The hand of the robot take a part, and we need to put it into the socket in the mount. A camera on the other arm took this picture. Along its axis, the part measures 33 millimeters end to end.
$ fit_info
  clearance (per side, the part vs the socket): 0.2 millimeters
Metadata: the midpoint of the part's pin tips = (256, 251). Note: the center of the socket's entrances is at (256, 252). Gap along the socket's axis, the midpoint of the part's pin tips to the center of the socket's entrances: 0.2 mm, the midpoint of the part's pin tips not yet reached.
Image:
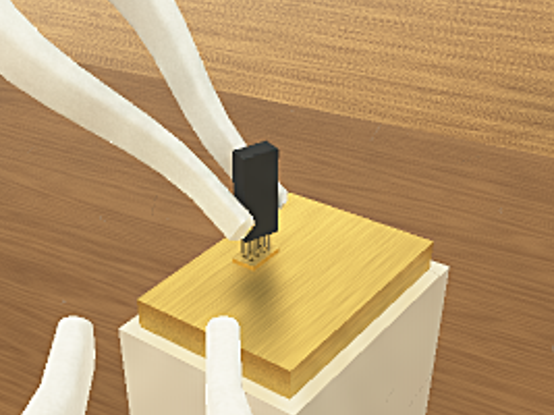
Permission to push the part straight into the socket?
No. Twist the part 21.0 degrees counterclockwise, as seen from its back end. Then slide it straight in.
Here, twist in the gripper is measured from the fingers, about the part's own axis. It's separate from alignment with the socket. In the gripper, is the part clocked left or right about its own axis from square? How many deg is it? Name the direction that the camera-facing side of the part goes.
Can't tell exactly from this view: somewhere between 42.0 degrees left and 10.0 degrees left. A closer look or another angle would help.
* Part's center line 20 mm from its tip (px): (255, 191)
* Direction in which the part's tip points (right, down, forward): [0.04, 0.77, 0.64]
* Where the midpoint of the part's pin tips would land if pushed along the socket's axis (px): (256, 252)
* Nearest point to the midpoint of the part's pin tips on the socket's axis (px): (256, 251)
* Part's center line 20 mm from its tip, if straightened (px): (255, 191)
